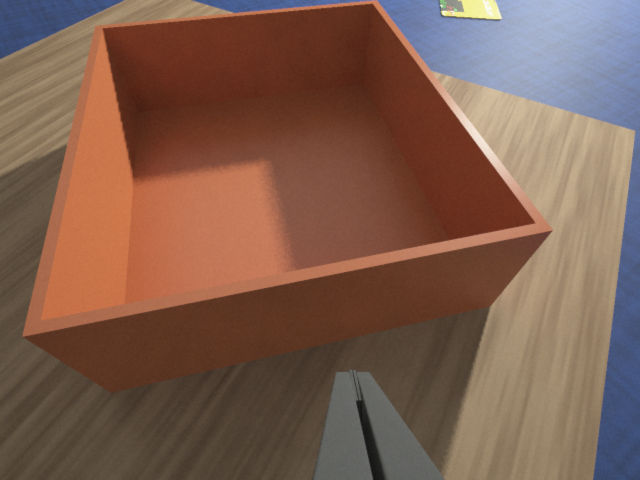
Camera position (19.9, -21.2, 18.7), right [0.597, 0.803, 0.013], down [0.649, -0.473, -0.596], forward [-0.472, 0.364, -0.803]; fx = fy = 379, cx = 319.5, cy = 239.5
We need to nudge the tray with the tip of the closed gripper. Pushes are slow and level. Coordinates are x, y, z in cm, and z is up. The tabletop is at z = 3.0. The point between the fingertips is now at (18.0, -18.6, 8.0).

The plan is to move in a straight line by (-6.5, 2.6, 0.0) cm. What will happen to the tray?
It slides along with almost no turn.

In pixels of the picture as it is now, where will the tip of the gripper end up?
(296, 201)
